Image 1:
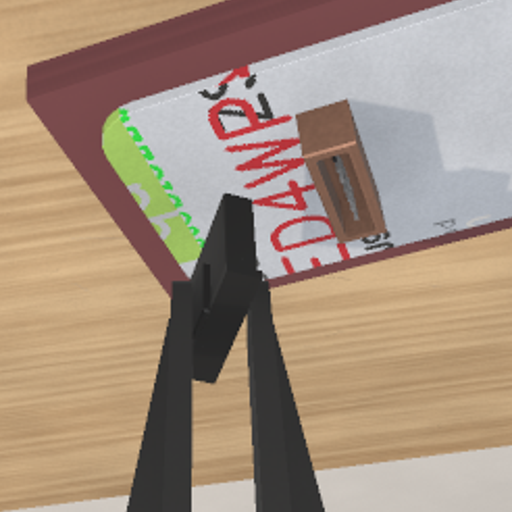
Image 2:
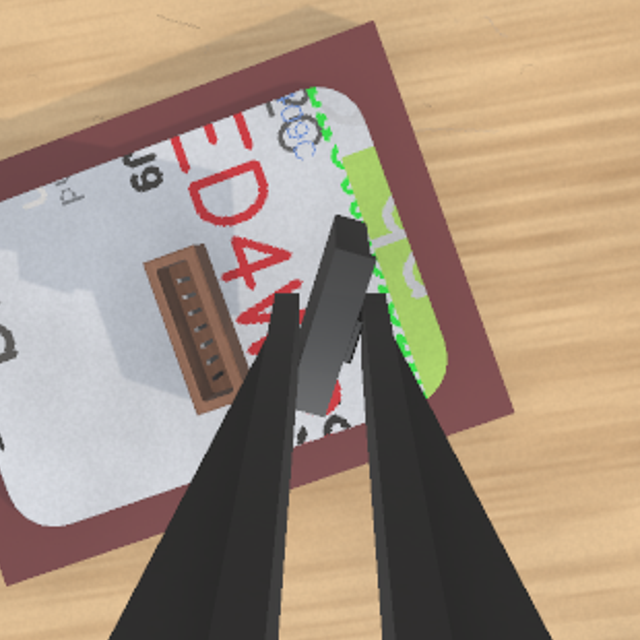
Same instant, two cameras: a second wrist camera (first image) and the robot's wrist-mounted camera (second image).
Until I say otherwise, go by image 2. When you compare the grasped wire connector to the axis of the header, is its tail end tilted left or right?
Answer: right

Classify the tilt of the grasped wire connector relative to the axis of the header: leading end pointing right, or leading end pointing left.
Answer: left

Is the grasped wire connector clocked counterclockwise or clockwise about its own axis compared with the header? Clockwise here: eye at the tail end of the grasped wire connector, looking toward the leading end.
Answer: clockwise

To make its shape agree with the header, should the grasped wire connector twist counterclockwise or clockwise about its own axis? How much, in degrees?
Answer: 37° counterclockwise

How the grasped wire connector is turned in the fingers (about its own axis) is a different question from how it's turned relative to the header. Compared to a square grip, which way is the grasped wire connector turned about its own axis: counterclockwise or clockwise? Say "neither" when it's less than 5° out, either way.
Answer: clockwise

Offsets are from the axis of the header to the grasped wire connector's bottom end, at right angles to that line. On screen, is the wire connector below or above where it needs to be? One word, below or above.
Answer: above

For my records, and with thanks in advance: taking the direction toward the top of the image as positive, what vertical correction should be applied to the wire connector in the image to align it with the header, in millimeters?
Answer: -8.2 mm

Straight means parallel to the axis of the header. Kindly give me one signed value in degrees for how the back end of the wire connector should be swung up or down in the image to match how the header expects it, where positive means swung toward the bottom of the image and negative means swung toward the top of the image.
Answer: -15°
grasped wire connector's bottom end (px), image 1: (218, 245)
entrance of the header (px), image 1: (347, 197)
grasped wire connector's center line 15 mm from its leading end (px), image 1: (219, 299)
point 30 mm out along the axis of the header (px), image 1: (375, 340)
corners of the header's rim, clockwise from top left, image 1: (315, 161), (348, 151), (376, 230), (346, 238)
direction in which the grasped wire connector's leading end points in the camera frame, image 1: [0.00, -0.65, 0.76]
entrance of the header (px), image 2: (194, 330)
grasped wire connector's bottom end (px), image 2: (330, 284)
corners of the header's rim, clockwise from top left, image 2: (155, 269), (186, 258), (234, 391), (203, 402)
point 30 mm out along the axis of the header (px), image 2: (150, 353)
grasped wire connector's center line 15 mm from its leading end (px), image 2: (330, 316)
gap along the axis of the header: 3.2 mm
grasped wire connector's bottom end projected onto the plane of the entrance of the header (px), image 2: (331, 283)
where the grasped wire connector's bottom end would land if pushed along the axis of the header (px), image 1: (216, 231)

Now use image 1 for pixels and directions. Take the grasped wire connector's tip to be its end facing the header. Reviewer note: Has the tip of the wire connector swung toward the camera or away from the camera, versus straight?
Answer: The tip has swung 16° away from the camera.

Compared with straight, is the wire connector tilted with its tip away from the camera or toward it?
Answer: It's tilted with its tip away from the camera.
